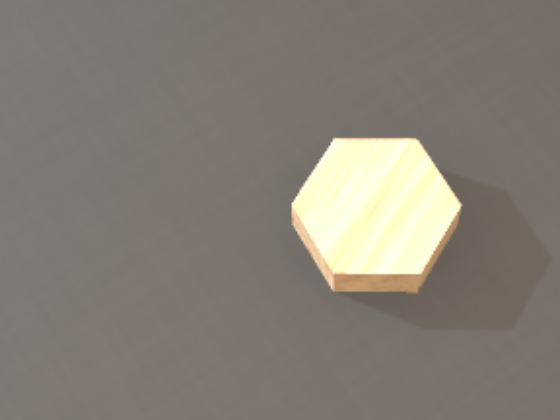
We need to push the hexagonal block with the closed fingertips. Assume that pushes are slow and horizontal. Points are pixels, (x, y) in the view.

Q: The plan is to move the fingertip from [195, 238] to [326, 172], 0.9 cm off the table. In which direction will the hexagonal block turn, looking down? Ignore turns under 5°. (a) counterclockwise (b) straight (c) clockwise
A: c
